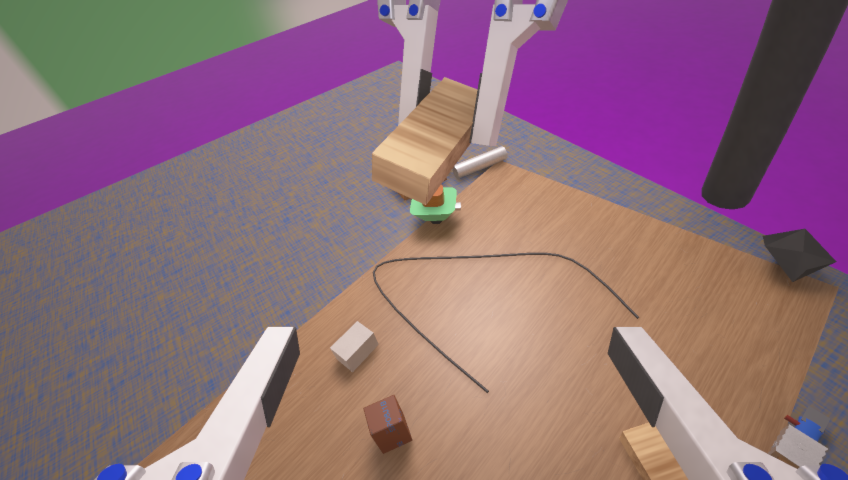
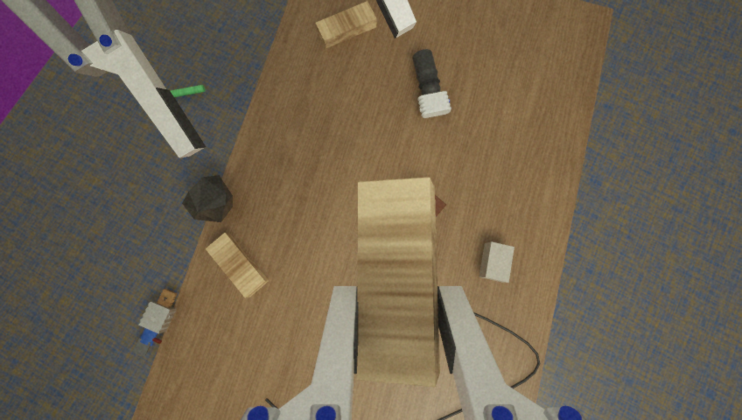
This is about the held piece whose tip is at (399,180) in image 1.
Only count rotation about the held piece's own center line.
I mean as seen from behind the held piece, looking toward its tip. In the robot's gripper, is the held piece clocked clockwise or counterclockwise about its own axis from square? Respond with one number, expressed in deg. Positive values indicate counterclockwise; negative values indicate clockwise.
+16
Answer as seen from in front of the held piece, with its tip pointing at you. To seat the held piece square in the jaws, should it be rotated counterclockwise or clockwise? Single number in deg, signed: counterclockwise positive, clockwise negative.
+16
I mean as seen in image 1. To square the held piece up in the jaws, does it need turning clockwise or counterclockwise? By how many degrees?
Counterclockwise, 16°
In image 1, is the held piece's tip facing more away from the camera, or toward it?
Toward
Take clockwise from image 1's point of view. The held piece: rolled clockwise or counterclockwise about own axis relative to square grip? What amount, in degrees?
Clockwise, 16°
